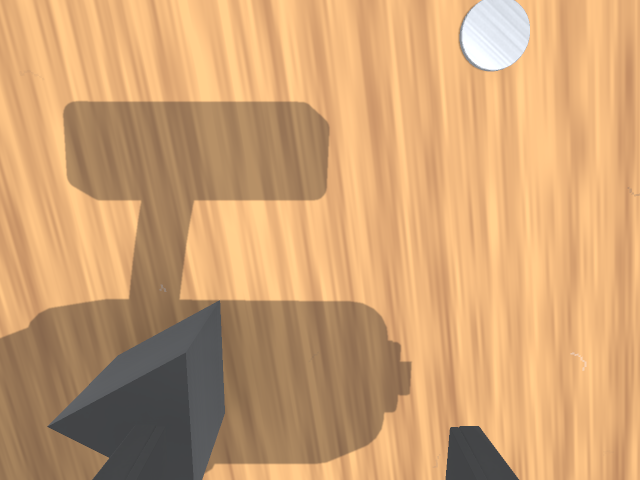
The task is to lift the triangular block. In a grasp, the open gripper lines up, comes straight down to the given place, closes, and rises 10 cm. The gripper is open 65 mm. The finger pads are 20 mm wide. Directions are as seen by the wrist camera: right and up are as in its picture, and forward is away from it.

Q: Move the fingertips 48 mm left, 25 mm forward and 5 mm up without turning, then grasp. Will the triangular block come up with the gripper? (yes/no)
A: yes

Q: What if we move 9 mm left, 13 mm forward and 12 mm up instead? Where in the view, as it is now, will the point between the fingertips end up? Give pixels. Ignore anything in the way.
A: [275, 390]

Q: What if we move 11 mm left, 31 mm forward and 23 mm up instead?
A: [276, 335]
